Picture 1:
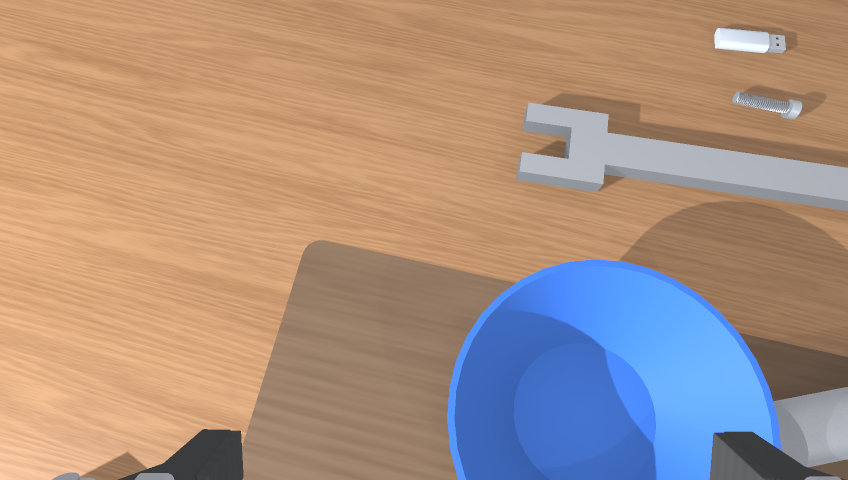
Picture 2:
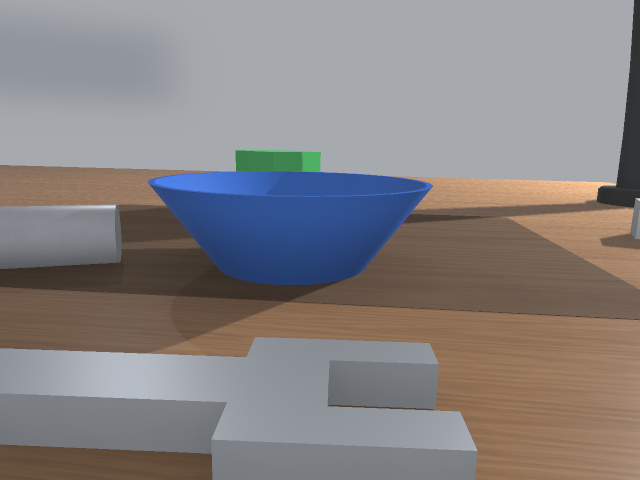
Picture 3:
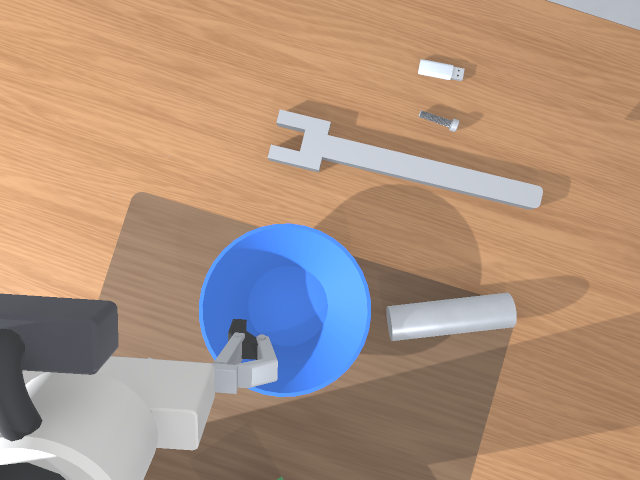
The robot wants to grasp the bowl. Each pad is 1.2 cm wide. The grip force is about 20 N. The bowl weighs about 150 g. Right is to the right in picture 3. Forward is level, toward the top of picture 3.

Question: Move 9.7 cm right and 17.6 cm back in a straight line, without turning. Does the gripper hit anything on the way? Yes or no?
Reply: No
